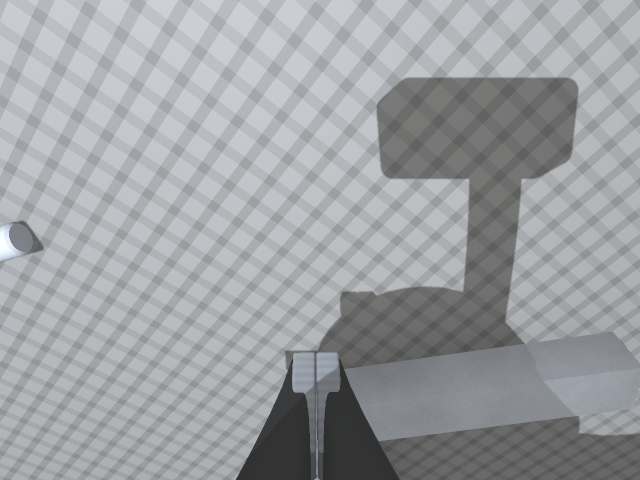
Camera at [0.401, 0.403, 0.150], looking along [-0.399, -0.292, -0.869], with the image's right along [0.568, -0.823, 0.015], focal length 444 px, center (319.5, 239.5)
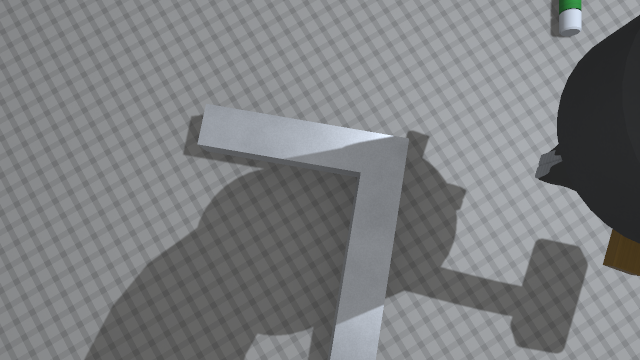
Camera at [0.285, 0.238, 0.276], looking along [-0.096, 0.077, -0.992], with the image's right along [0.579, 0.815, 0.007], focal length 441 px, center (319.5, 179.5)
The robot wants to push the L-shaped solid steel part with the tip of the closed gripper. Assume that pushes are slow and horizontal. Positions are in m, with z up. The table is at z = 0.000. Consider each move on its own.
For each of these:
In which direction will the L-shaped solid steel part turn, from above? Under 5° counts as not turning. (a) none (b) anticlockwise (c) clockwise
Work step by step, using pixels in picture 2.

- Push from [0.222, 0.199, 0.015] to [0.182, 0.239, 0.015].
Center of mass: [332, 204]
Path: [202, 187] to [221, 95]
Looking along the push, its line passes 0.078 m left of the center of mass.
Pushing on the left turns it clockwise.
Answer: c

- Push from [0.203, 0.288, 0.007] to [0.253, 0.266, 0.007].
Center of mass: [332, 204]
Path: [306, 81] to [323, 165]
The line of the push goes through the center of mass.
That leaves almost no lever to turn it.
Answer: a

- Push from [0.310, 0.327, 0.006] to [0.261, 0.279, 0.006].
Center of mass: [332, 204]
Path: [458, 184] to [348, 165]
Looking along the push, its line passes 0.026 m right of the center of mass.
Pushing on the right turns it counterclockwise.
Answer: b

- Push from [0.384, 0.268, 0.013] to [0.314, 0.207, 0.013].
Center of mass: [332, 204]
Path: [459, 346] to [302, 307]
Looking along the push, its line passes 0.063 m left of the center of mass.
Pushing on the left turns it clockwise.
Answer: c

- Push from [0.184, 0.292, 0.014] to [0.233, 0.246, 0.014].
Center of mass: [332, 204]
Path: [294, 51] to [278, 156]
Looking along the push, its line passes 0.037 m right of the center of mass.
Pushing on the right turns it counterclockwise.
Answer: b
